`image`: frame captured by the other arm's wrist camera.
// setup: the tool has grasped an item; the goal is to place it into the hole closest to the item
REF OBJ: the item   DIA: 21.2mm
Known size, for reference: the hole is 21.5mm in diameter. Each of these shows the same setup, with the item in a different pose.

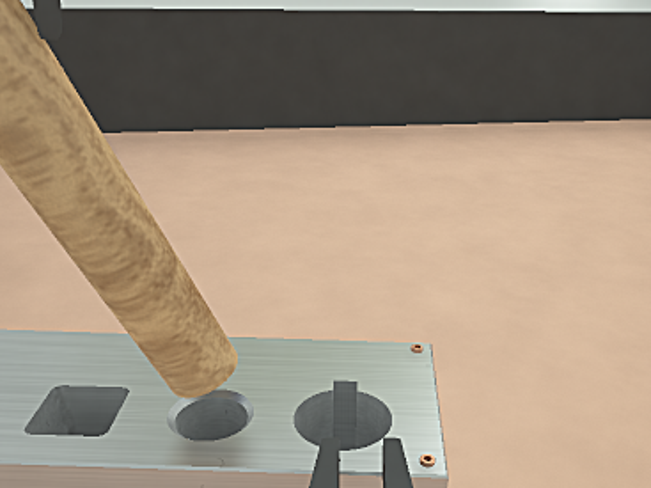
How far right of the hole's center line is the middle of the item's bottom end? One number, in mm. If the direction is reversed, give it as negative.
0.0

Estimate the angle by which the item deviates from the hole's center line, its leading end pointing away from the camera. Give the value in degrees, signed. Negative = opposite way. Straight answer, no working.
+3

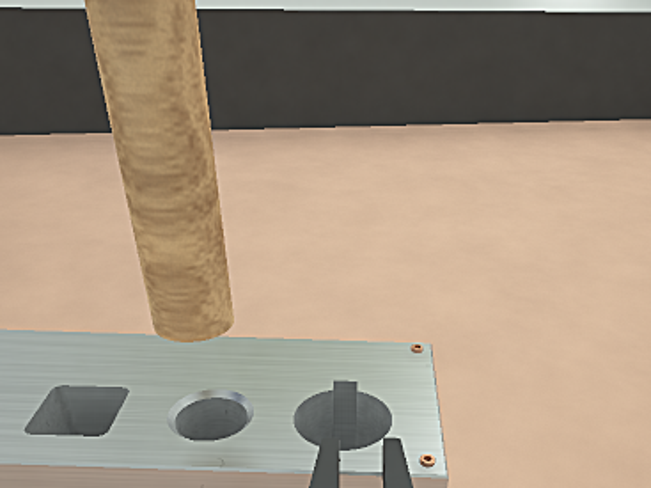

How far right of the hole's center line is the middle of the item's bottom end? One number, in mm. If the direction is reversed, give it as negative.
-0.5

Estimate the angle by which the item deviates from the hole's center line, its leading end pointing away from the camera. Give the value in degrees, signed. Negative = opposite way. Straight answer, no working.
-2

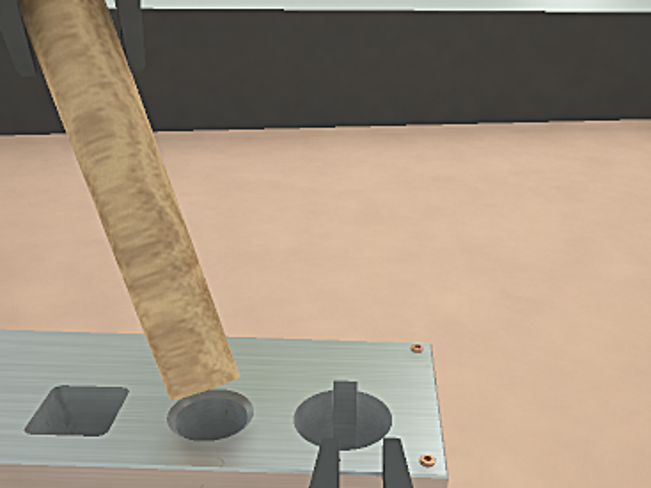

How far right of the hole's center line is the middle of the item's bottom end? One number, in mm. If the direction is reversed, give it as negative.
-0.3

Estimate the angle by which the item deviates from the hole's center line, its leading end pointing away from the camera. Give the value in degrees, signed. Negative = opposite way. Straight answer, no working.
-30

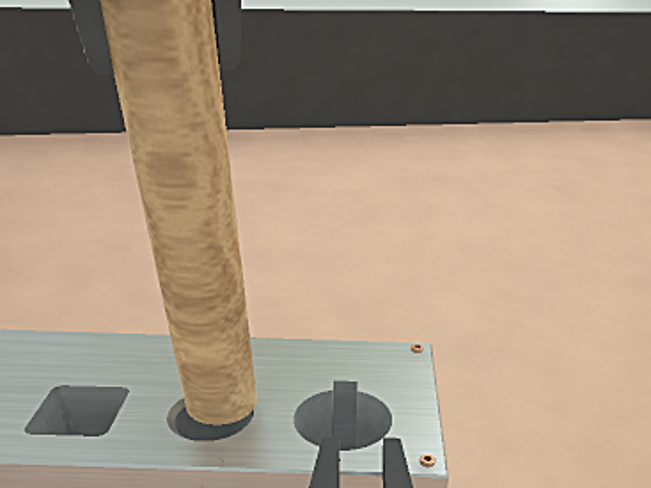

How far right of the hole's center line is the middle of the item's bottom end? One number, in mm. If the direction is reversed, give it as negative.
+3.7

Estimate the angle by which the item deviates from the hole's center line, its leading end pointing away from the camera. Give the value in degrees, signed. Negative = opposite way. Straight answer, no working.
+2
